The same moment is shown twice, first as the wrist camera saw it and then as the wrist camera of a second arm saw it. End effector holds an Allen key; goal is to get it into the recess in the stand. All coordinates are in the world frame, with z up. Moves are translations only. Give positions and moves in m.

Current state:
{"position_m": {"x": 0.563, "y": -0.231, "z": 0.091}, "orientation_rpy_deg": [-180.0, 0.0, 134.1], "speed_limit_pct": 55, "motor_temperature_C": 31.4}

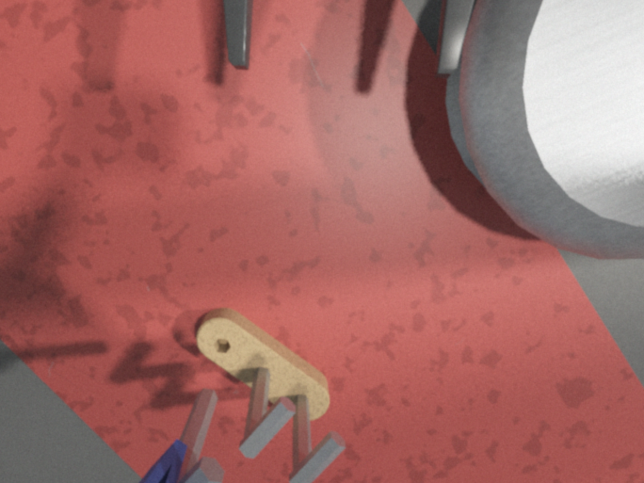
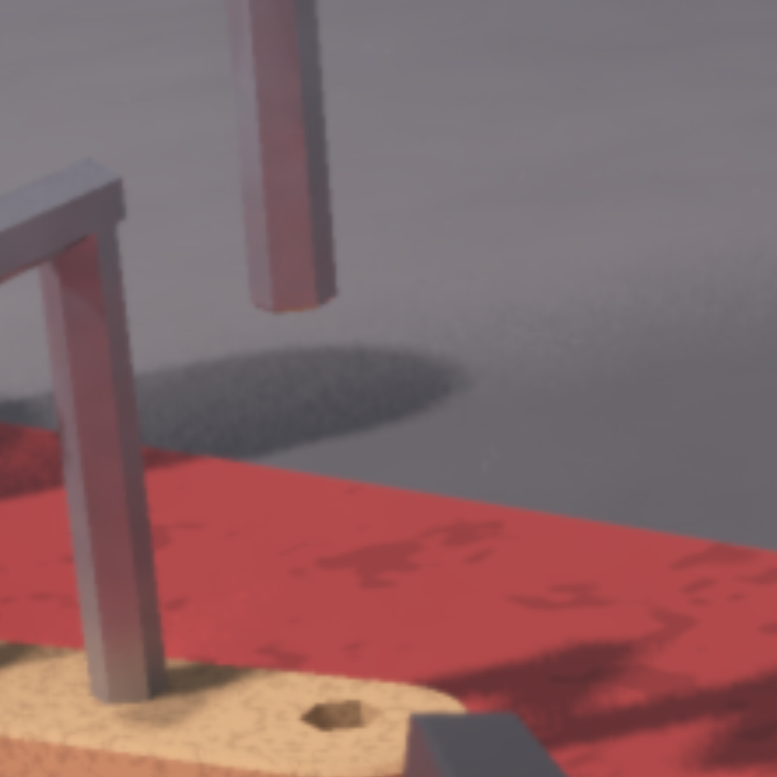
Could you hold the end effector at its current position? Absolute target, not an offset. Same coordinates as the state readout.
{"x": 0.563, "y": -0.231, "z": 0.091}
